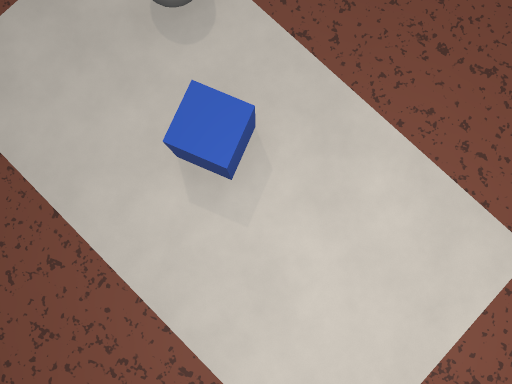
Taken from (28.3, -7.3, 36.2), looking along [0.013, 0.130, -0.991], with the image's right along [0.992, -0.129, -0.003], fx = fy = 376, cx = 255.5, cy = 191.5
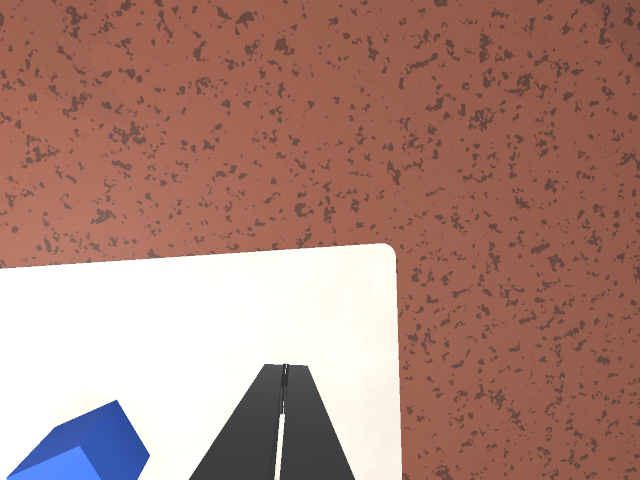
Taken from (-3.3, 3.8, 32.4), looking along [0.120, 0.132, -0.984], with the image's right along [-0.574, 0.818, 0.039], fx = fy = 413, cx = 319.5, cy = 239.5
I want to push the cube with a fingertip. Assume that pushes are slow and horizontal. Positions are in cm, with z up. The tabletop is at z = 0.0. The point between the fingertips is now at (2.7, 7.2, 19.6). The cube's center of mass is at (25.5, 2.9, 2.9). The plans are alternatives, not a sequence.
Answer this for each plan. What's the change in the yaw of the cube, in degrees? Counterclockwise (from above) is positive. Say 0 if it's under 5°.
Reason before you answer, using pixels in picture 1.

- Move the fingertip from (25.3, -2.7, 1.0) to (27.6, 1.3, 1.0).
Center of mass: (213, 133)
Path: (219, 196) to (238, 152)
Looking along the push, its line passes 2.6 cm right of the center of mass.
Pushing on the right turns it counterclockwise.
Answer: 42

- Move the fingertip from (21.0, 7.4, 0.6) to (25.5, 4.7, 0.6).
Center of mass: (213, 133)
Path: (165, 102) to (213, 122)
Looking along the push, its line passes 1.5 cm left of the center of mass.
Pushing on the left turns it clockwise.
Answer: -32
